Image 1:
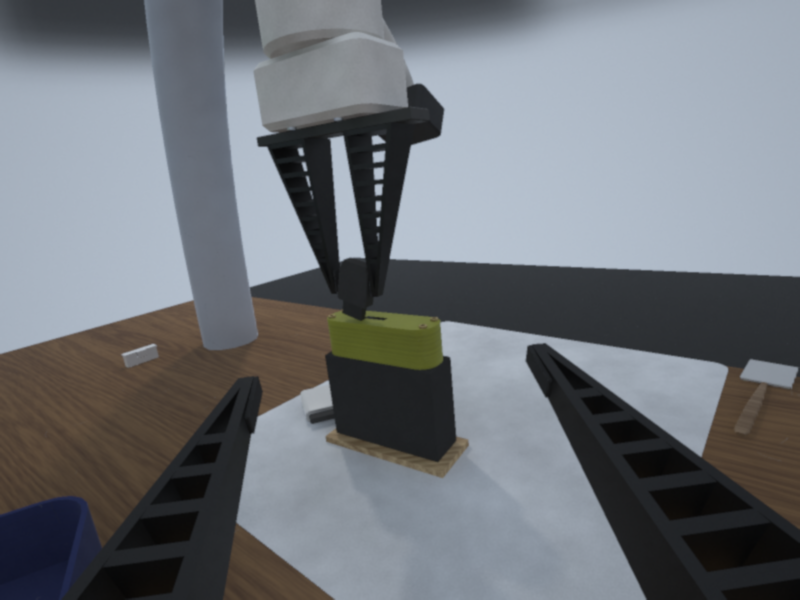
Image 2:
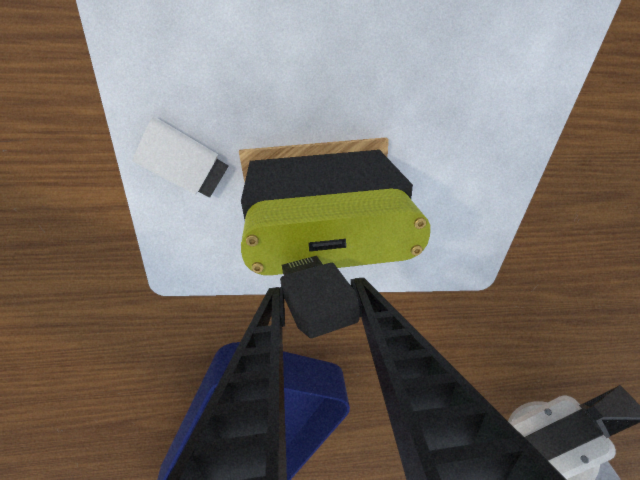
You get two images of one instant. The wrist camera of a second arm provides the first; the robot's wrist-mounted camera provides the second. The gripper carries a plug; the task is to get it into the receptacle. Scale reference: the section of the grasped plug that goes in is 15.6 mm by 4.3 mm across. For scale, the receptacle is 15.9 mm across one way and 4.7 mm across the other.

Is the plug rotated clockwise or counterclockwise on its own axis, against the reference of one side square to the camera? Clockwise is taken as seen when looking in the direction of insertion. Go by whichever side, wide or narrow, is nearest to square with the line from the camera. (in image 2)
Clockwise
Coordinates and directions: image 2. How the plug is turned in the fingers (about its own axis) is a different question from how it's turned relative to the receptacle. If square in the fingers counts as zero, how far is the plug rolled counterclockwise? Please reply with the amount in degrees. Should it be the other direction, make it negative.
0
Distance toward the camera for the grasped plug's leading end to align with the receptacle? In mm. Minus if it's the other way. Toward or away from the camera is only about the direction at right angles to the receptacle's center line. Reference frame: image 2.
5.5
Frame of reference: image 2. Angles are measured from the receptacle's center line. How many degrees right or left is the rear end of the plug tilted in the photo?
15° right.
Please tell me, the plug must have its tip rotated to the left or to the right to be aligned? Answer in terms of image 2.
To the right.
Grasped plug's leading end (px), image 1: (353, 316)
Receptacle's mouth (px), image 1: (375, 318)
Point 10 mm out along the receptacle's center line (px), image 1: (373, 303)
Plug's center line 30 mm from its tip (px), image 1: (357, 272)
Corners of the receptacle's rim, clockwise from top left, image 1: (363, 318), (367, 316), (387, 318), (383, 320)
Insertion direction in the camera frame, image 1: [0.10, 0.96, 0.26]
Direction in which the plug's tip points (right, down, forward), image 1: [-0.13, 0.91, 0.39]
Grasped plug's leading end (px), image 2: (299, 263)
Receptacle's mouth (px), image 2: (327, 245)
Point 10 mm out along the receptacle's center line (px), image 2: (330, 258)
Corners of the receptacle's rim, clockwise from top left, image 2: (308, 242), (346, 238), (346, 247), (309, 251)
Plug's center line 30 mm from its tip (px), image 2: (326, 309)
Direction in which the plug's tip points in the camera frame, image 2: [-0.37, -0.47, 0.80]
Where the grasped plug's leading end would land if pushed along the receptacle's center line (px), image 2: (299, 260)
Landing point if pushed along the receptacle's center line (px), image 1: (354, 319)
